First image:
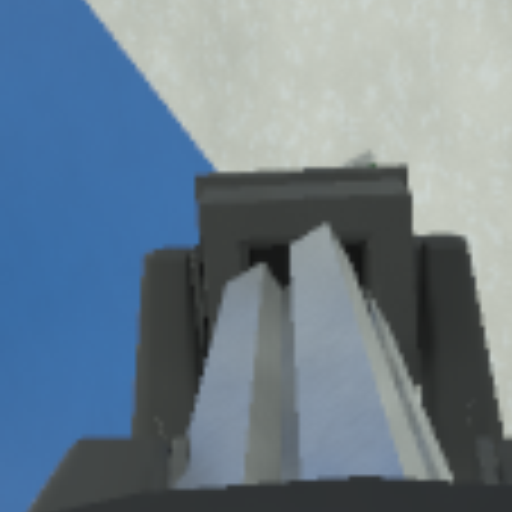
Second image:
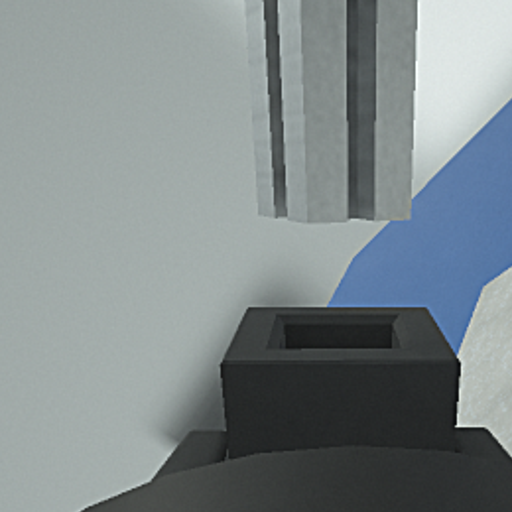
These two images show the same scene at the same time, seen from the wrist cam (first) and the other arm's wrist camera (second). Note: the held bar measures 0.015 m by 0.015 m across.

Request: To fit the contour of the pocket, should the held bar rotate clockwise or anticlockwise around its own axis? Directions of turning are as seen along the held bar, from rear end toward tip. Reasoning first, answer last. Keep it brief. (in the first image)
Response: Across its tip, its midline runs from [257, 333] to [357, 273]
Matched to the pocket, that would run from [249, 306] to [365, 300]
So it's rolled about 28° anticlockwise
Answer: clockwise

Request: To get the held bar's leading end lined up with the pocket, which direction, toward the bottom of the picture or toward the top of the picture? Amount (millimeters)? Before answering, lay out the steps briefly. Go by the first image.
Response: Tip at [307, 303], pocket at [312, 304]
Gap along the axis ≈ 14.4 mm
Pushed straight in, it lands at [305, 285]
Its miss has a component of 19.1 px toward the top of the picture
Scale that way ≈ 7.2 px/mm
Offset = 19.1 / 7.2 = 2.7 mm
Answer: 2.7 mm down

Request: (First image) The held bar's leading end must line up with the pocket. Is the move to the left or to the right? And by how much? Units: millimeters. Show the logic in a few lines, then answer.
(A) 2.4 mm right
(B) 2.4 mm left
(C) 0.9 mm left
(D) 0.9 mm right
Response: Tip at [307, 303], pocket at [312, 304]
Gap along the axis ≈ 14.4 mm
Pushed straight in, it lands at [305, 285]
Its miss has a component of 6.5 px to the left
Scale that way ≈ 7.23 px/mm
Offset = 6.5 / 7.23 = 0.9 mm
Answer: D

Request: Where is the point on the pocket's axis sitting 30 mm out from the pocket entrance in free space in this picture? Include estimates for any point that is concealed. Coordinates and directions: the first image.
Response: [318, 348]

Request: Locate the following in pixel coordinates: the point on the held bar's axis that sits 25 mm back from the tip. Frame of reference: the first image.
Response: [311, 336]

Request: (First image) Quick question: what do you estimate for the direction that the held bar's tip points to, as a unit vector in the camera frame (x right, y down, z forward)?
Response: [-0.09, -0.29, 0.95]

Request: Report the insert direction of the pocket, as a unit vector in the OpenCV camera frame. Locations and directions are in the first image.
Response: [-0.10, -0.31, 0.95]

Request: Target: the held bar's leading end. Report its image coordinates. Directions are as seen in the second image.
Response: [332, 217]

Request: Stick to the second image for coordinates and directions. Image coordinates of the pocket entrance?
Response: [339, 329]

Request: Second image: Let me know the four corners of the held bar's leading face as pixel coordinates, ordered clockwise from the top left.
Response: [258, 215], [352, 212], [410, 219], [307, 223]

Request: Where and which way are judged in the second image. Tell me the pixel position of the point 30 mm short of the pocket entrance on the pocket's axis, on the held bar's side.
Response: [337, 79]

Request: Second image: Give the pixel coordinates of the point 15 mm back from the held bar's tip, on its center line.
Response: [330, 87]

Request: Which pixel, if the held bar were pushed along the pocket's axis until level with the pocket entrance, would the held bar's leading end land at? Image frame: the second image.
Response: [333, 324]
